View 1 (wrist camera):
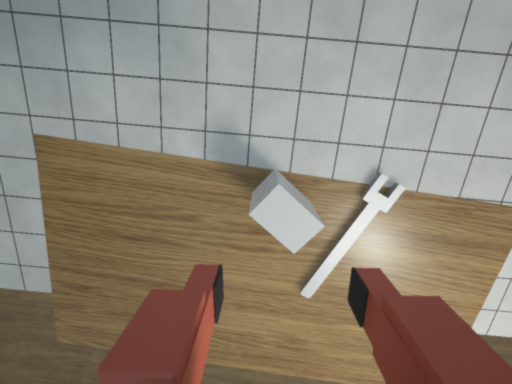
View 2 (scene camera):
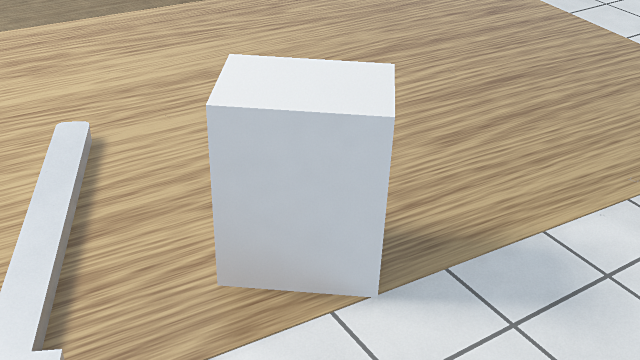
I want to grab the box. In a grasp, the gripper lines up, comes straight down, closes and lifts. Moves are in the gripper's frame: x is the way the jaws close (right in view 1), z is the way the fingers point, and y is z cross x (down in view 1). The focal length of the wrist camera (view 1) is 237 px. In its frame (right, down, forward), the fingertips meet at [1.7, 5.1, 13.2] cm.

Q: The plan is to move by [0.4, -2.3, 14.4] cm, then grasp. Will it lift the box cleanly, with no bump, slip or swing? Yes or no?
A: No

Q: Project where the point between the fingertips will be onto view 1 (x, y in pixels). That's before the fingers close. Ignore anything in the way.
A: [278, 181]
